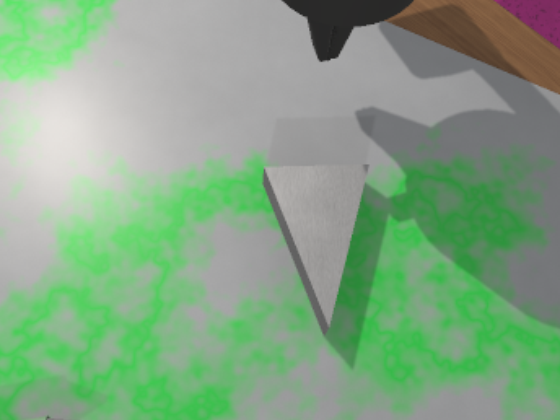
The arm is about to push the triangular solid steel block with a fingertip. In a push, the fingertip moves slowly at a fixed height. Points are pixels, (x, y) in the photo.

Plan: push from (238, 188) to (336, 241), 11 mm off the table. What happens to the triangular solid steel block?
It slides along with almost no turn.
